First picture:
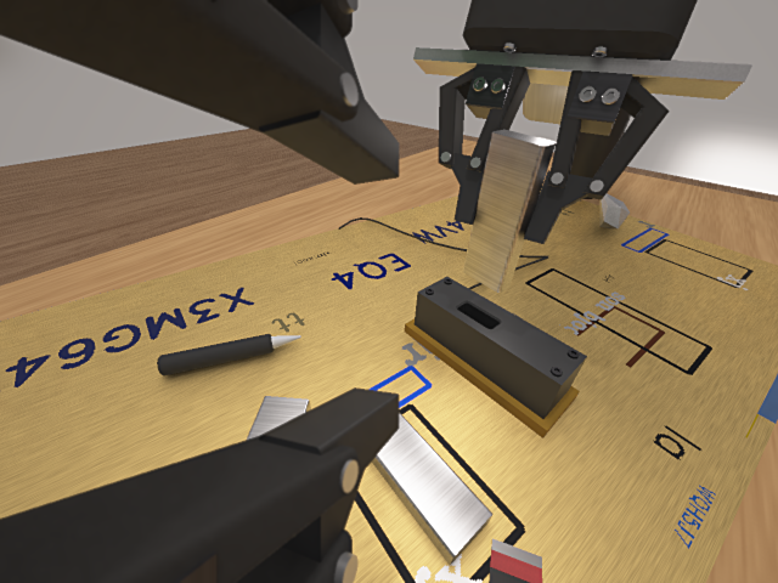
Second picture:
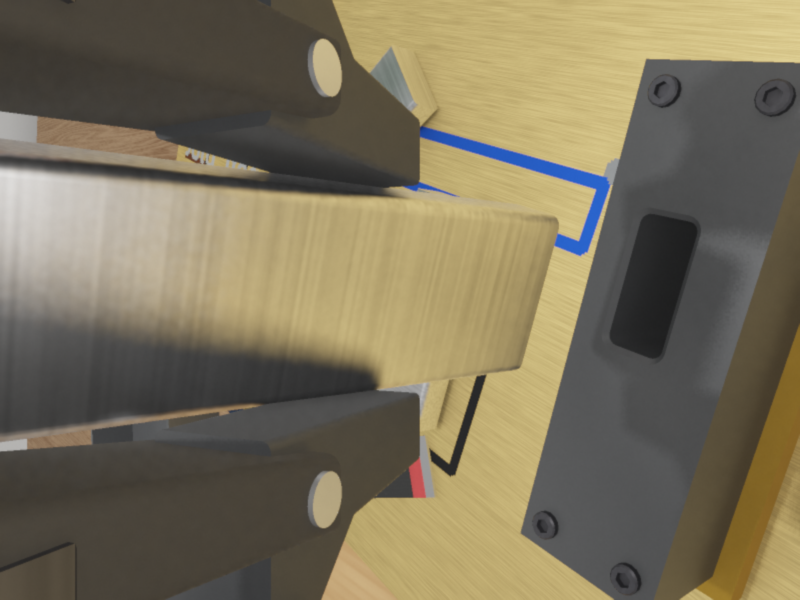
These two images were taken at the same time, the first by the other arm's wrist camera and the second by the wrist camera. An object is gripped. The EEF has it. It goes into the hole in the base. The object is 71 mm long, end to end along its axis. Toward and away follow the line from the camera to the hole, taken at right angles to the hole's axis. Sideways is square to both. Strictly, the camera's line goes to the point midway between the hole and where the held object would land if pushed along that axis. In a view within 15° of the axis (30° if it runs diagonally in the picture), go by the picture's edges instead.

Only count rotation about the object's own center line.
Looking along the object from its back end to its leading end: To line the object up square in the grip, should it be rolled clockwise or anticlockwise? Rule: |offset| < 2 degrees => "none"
Anticlockwise
